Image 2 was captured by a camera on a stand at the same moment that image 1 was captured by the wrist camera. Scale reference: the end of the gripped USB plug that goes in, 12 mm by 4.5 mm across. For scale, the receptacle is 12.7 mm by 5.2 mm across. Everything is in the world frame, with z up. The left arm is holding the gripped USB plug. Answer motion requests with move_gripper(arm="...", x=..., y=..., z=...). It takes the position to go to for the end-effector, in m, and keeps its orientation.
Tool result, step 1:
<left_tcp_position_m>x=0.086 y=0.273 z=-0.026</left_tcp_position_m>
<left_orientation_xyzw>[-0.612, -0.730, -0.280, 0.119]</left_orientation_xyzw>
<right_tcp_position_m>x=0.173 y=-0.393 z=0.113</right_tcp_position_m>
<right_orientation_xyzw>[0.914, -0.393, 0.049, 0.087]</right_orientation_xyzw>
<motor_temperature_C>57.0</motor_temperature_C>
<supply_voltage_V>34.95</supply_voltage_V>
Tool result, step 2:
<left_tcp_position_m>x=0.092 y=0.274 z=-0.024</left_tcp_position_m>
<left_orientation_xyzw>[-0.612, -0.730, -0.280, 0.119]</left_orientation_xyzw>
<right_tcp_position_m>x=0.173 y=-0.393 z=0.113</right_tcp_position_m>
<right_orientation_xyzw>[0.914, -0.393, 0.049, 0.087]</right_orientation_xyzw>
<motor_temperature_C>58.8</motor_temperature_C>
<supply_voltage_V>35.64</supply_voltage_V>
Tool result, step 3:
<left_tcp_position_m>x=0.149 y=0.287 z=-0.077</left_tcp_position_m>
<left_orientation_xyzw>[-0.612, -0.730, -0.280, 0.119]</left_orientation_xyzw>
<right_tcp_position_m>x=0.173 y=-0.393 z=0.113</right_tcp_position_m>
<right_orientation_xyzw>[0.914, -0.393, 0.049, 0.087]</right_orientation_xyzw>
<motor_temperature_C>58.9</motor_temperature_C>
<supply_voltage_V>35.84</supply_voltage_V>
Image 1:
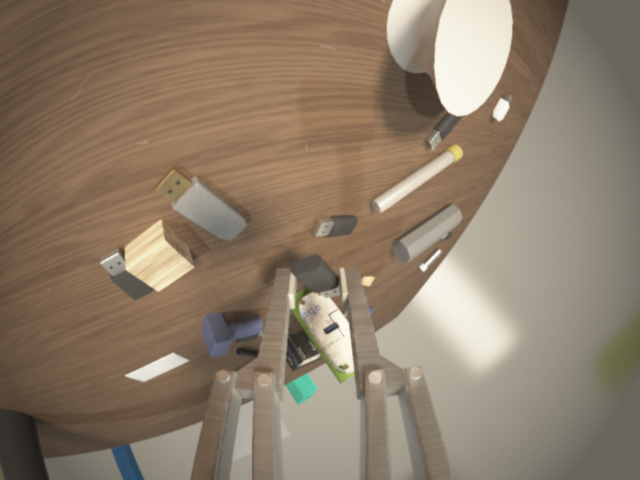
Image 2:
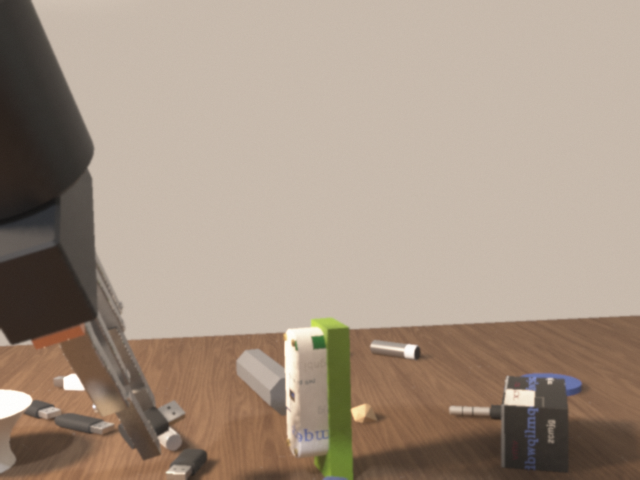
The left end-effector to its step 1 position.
move_gripper(arm="left", x=0.086, y=0.273, z=-0.026)

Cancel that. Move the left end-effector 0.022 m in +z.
move_gripper(arm="left", x=0.149, y=0.287, z=-0.055)
